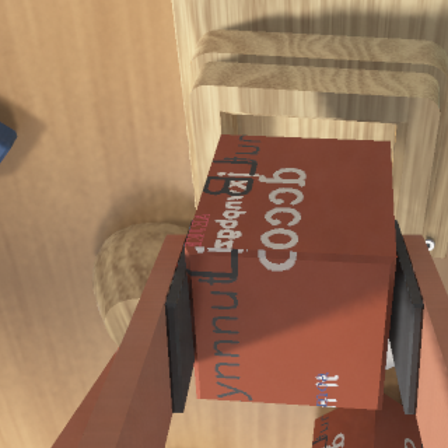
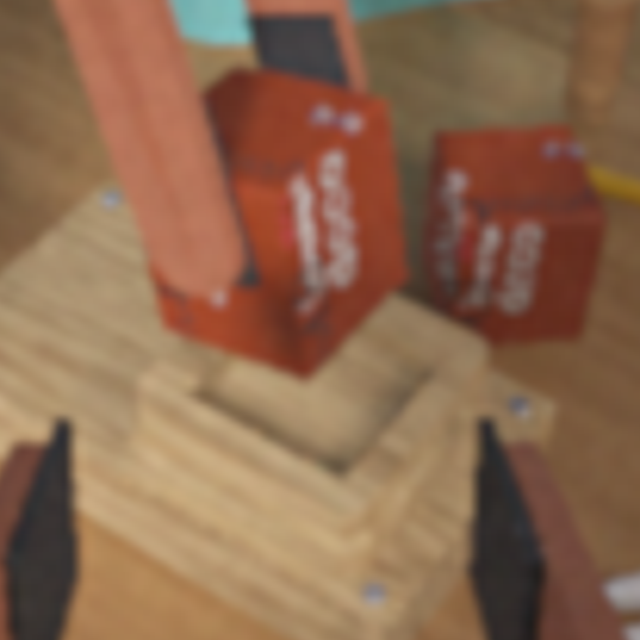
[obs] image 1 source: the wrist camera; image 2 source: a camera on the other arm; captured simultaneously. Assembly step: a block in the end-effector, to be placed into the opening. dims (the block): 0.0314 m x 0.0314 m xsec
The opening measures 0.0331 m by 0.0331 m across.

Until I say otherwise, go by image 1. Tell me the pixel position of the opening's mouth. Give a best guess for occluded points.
[311, 188]
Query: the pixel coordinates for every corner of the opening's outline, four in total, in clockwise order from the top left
[230, 119], [396, 130], [384, 248], [238, 238]
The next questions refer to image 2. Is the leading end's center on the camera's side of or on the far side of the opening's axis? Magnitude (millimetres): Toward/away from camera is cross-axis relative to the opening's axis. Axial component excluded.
3.1 mm to the far side
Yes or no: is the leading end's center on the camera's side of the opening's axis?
No
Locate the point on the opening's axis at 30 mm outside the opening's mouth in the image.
[317, 252]
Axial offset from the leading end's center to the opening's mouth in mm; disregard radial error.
13.0 mm
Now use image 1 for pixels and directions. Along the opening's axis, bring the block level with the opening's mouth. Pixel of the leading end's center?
[310, 165]
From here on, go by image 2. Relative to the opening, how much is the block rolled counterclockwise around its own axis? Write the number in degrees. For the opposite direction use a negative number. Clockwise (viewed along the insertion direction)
0.4
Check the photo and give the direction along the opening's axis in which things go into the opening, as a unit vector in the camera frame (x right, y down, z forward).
[0.01, 0.60, 0.80]
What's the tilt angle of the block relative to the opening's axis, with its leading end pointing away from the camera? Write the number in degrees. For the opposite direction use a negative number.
-7.7
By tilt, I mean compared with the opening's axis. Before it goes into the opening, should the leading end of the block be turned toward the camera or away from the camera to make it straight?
away
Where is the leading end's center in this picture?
[286, 307]
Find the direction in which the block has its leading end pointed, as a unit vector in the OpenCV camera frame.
[0.15, 0.70, 0.70]
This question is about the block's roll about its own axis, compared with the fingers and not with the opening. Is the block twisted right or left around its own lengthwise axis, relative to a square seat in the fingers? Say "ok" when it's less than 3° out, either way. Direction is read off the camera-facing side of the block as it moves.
ok
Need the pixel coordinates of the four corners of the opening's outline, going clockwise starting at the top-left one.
[291, 279], [438, 353], [339, 469], [187, 385]
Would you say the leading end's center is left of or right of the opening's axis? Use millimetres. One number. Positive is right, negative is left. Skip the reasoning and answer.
-5.3
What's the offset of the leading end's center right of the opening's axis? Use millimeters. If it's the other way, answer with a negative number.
-5.3
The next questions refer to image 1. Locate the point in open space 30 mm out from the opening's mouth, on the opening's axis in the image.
[296, 293]
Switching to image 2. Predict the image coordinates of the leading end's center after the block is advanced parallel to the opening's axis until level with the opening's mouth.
[285, 355]
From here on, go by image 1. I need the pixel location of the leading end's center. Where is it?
[304, 207]
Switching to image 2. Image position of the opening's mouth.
[314, 369]
